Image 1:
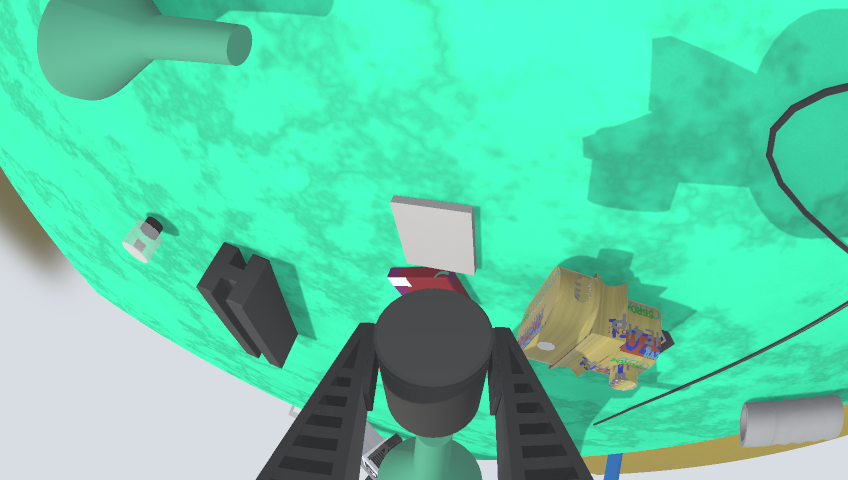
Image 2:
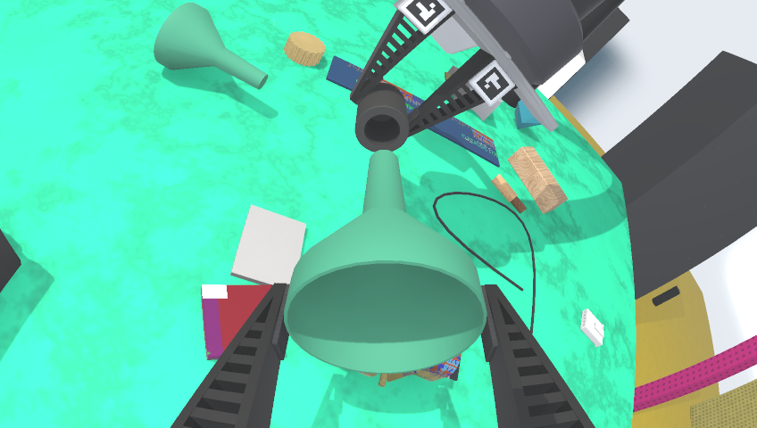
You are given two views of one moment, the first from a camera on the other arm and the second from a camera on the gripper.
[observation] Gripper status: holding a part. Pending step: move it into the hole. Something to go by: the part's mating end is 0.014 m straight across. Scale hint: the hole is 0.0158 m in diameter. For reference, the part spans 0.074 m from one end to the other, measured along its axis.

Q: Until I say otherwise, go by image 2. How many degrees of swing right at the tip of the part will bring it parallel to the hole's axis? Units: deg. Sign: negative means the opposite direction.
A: 0
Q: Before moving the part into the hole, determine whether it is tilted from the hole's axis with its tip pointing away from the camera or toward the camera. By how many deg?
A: away, 2 degrees
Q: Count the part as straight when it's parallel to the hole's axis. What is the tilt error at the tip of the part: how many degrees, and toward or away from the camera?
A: 2° away from the camera
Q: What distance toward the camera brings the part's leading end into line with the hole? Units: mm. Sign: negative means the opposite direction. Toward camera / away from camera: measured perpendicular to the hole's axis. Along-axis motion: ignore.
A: 0.2
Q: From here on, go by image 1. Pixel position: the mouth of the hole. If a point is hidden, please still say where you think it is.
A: (433, 395)
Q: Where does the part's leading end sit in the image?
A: (434, 430)
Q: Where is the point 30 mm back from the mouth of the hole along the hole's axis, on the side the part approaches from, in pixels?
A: (433, 434)
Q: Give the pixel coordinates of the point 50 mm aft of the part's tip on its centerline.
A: (430, 473)
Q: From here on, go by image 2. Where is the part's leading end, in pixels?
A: (383, 162)
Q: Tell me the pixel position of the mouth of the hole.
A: (382, 130)
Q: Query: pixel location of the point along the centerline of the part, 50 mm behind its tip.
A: (384, 256)
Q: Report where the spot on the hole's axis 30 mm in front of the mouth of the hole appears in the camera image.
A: (382, 168)
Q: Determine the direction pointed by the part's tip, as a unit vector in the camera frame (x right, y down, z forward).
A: [0.00, -0.64, 0.77]
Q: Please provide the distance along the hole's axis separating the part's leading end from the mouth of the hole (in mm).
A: 25.6 mm
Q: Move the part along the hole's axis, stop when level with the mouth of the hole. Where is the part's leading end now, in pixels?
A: (383, 131)
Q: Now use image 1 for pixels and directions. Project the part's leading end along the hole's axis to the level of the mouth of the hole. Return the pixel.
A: (435, 395)
